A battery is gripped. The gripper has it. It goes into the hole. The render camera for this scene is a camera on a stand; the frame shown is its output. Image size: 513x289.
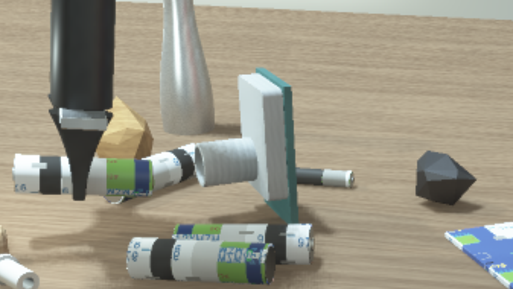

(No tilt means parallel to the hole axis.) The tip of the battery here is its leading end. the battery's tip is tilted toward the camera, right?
yes

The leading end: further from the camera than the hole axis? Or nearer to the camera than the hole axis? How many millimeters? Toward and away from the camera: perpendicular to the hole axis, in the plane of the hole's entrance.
Can't tell exactly from this view: probably between 1.0 mm further and 18.0 mm further. I'd look again from closer, or from another side.
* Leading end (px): (151, 178)
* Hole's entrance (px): (199, 165)
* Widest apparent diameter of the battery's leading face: 37 px
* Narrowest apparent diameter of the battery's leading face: 4 px
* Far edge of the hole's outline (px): (195, 165)
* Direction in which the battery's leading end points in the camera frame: [0.92, 0.01, 0.40]
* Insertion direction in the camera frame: [0.88, -0.16, 0.46]
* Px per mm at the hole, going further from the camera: 0.4
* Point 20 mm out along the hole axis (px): (163, 169)
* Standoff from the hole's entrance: 26.6 mm
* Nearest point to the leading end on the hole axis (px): (151, 171)
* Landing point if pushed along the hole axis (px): (199, 172)
